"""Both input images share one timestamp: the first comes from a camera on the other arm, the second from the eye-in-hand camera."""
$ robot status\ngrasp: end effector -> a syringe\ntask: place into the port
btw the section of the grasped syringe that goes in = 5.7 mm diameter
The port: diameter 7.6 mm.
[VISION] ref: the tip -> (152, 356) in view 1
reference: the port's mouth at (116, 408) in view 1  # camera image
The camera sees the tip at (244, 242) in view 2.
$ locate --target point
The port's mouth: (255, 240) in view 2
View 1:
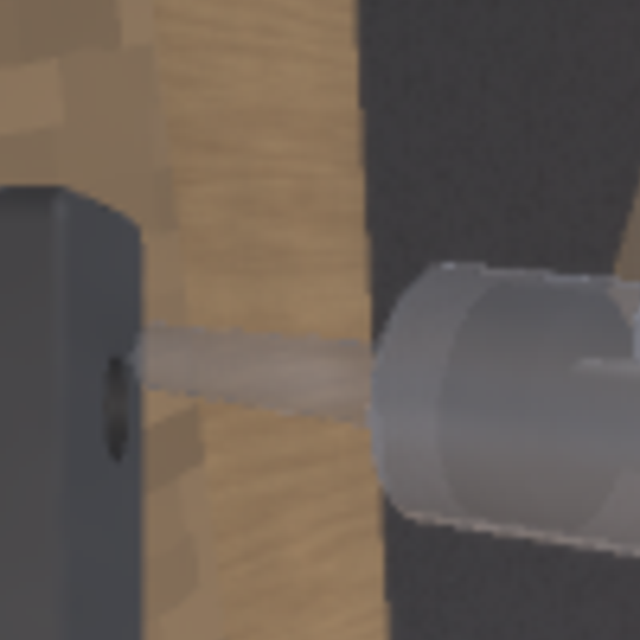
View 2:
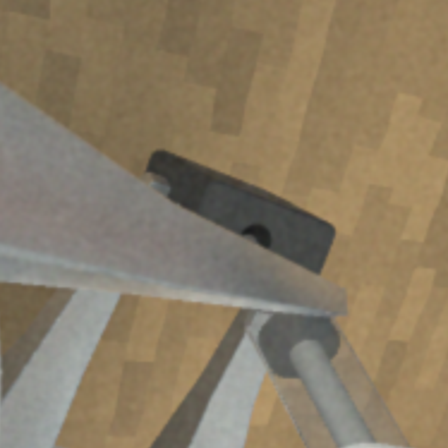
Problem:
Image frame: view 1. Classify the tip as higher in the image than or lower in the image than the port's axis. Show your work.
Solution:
Tip at (152, 356), port at (116, 408)
Gap along the axis ≈ 2.8 mm
Pushed straight in, it lands at (113, 356)
Its miss has a component of 52.0 px toward the top of the picture
Scale that way ≈ 14.33 px/mm
Offset = 52.0 / 14.33 = 3.6 mm
So: higher

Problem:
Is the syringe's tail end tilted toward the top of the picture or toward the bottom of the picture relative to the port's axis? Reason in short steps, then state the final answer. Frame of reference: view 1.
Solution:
Tip at (152, 356)
30 mm back along its center line: (535, 405)
If it were straight, that would be at (587, 349)
The difference has a component of 54.9 px toward the bottom of the picture
At about 15.36 px/mm, that's 54.9 / 15.36 = 3.6 mm
Its tail end leans asin(3.6 / 30) = 7° that way, so its tip points toward the top of the picture
So: down

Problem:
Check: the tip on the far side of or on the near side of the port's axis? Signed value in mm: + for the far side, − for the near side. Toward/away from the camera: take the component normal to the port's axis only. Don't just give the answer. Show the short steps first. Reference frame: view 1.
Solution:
View 1: tip at (152, 356), port at (116, 408)
View 2: tip at (244, 242), port at (255, 240)
Let g be the gap along the axis, d the offset away from view 1's camera, and s the offset downward in view 1
s ≈ -3.6 mm
In view 1 it looks 2.5 mm out along the axis: 0.97 g + 0.23 d = 2.5
In view 2 it looks 1.6 mm across the axis (down is positive): -0.97 d - 0.24 s = 1.6
Solving: g = 2.8 mm, d = -0.8 mm
So: -0.8

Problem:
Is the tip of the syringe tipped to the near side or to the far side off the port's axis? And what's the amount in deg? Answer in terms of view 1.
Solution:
far side, 24°
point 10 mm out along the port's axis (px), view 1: (257, 407)
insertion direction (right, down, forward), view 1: [-0.98, 0.00, 0.20]
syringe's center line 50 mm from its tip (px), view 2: (339, 413)
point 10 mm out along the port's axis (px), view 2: (275, 253)
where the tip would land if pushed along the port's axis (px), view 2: (239, 239)
